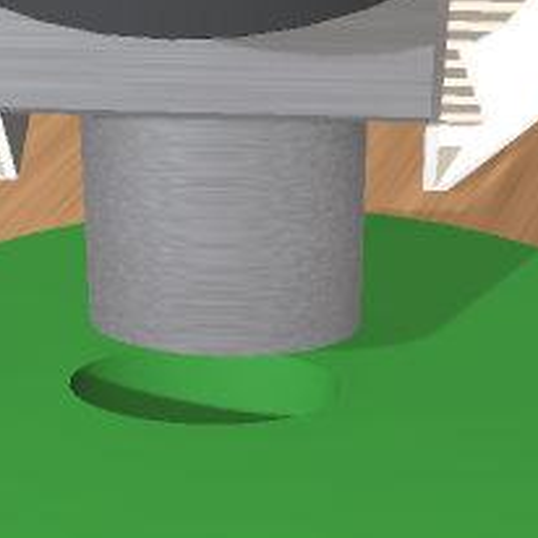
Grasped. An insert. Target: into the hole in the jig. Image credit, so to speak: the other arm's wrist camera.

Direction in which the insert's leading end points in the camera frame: [0.01, 0.83, 0.56]
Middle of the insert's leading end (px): [224, 319]
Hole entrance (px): [204, 384]
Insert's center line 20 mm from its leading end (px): [223, 188]
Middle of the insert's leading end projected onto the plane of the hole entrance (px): [224, 384]
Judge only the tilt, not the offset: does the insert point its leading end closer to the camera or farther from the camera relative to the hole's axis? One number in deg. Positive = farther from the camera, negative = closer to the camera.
0
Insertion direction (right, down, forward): [0.01, 0.83, 0.56]
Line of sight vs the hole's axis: 62°
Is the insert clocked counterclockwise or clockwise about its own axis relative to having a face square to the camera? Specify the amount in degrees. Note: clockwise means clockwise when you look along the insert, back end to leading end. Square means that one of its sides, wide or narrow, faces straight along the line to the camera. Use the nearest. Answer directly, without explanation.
6° clockwise
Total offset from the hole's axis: 3.1 mm
